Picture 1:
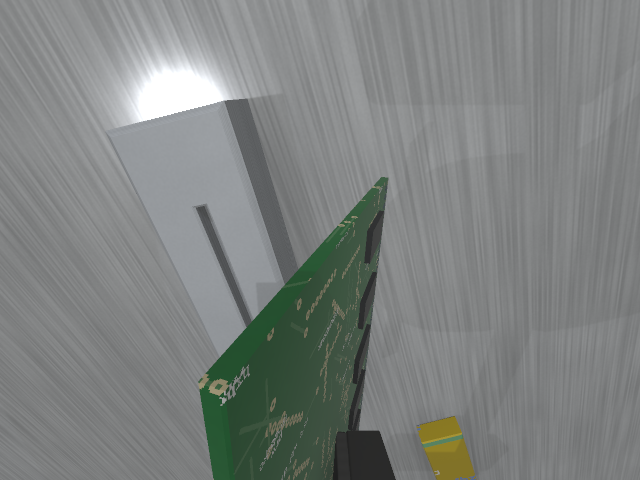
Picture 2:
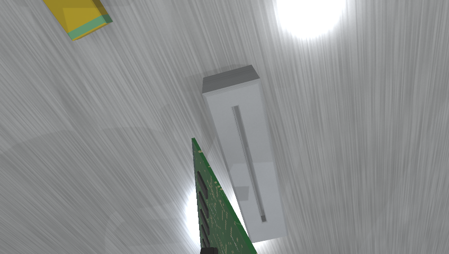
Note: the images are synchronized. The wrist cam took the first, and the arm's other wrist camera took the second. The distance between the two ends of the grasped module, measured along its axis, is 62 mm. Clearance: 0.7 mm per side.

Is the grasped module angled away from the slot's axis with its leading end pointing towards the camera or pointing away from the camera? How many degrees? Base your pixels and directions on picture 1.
Away, 3 deg
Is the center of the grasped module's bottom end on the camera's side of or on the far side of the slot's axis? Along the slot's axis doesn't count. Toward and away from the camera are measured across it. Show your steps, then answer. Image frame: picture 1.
Picture 1: leading end at (366, 342), slot at (256, 341)
Picture 2: leading end at (198, 201), slot at (252, 174)
Let g be the gap along the axis, d the offset away from picture 1's camera, and s the offset to the right in picture 1
s ≈ 33.5 mm
In picture 1 it looks -5.4 mm out along the axis: 0.7 g + 0.69 d - 0.16 s = -5.4
In picture 2 it looks 8.9 mm out along the axis: 0.67 g - 0.72 d - 0.19 s = 8.9
Solving: g = 10.9 mm, d = -11.1 mm
Final answer: Camera's side
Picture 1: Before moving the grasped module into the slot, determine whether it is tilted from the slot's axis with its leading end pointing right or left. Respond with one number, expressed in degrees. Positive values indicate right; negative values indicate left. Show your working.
Leading end at (366, 342)
30 mm back along its center line: (336, 439)
If it were straight, that would be at (388, 454)
The difference has a component of 51.3 px left
At about 5.05 px/mm, that's 51.3 / 5.05 = 10.2 mm
Its tail end leans asin(10.2 / 30) = 20° that way, so its leading end points right
Final answer: 20
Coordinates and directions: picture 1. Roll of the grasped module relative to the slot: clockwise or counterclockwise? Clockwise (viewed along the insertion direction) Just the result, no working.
Clockwise
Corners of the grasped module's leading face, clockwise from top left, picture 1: (380, 187), (387, 187), (356, 448), (352, 446)
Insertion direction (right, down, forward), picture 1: [-0.01, -0.43, 0.90]
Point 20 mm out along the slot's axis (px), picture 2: (258, 198)
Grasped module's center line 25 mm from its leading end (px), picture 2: (212, 238)
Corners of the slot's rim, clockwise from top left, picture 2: (232, 109), (238, 107), (266, 221), (262, 221)
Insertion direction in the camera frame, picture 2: [-0.06, -0.49, 0.87]
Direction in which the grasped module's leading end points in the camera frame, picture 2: [-0.39, -0.50, 0.77]
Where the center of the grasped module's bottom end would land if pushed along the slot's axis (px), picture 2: (198, 188)
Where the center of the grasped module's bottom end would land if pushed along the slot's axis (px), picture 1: (361, 317)
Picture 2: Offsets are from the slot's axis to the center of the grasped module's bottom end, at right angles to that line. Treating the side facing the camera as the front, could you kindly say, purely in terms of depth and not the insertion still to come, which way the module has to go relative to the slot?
Toward the front
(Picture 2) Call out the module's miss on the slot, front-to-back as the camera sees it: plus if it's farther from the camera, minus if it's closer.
+8.3 mm
